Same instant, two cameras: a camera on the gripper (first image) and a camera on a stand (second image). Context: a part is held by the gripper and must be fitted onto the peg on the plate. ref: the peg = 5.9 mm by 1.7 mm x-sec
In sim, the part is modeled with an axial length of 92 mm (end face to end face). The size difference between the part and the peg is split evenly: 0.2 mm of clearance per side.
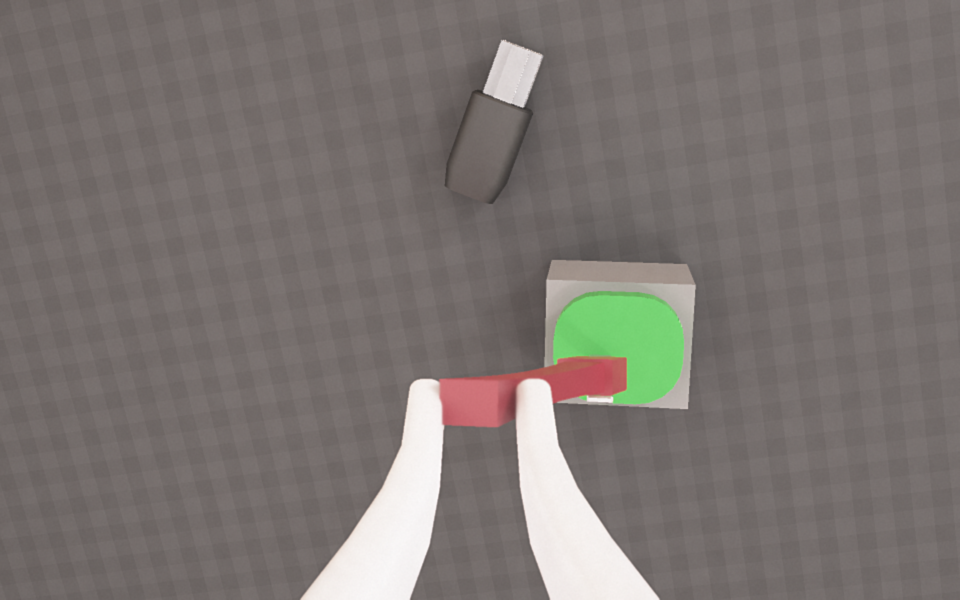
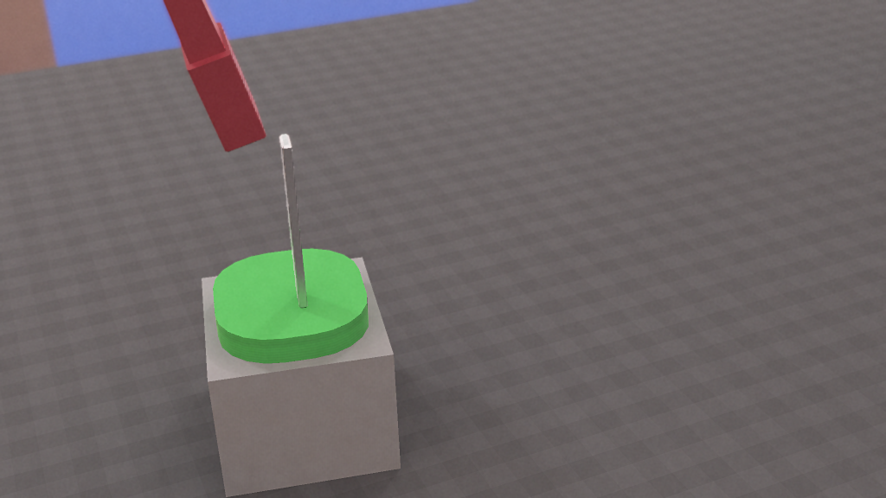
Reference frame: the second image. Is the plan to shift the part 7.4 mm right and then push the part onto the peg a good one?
Not yet. Tilt the part's tail end 14° right and 13° away from the camera, pivoting on its leading end. Turn it 3° clockwise, as seen from its tail end. Then make that move, and guide it straight on.
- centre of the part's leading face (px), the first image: (601, 373)
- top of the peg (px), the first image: (599, 400)
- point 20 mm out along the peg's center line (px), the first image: (599, 431)
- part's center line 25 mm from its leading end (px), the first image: (576, 378)
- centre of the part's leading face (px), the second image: (241, 128)
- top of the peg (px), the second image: (285, 139)
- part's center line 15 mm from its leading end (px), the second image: (210, 58)
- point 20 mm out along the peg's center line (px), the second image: (273, 31)
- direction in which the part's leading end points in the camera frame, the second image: [0.23, 0.71, 0.67]
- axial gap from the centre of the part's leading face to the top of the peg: 3.1 mm
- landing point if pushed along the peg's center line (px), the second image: (243, 144)
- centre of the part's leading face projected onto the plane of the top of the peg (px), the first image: (601, 369)

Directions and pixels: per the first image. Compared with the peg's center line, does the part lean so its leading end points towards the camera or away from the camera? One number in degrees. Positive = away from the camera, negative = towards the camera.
15
